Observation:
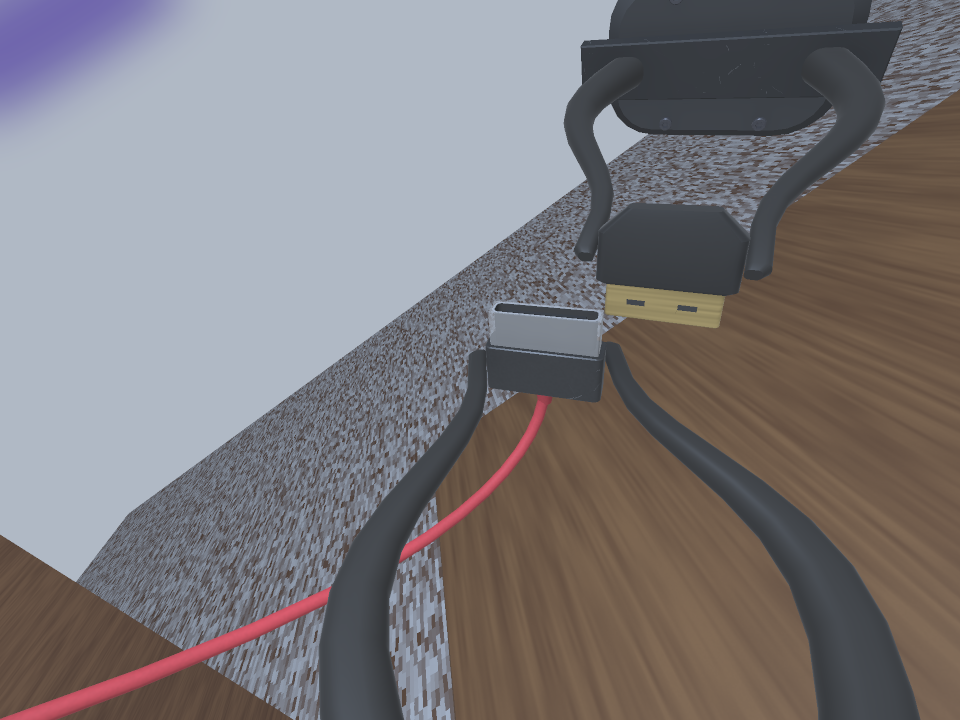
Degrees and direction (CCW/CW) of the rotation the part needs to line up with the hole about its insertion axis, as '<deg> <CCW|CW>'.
6 CCW

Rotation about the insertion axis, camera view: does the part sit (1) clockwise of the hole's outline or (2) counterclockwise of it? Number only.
1

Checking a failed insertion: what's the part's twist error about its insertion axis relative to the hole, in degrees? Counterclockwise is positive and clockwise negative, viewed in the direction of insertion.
-6°

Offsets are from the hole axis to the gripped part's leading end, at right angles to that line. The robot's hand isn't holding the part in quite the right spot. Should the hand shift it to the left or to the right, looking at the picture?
It should shift it to the left.

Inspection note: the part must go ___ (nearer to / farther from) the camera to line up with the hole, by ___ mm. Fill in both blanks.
Farther from, 1 mm

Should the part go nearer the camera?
No

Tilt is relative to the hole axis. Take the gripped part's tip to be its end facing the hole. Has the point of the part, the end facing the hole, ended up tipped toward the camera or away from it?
Toward the camera

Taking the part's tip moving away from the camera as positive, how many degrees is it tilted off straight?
-3°

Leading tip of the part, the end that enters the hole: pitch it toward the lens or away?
Away
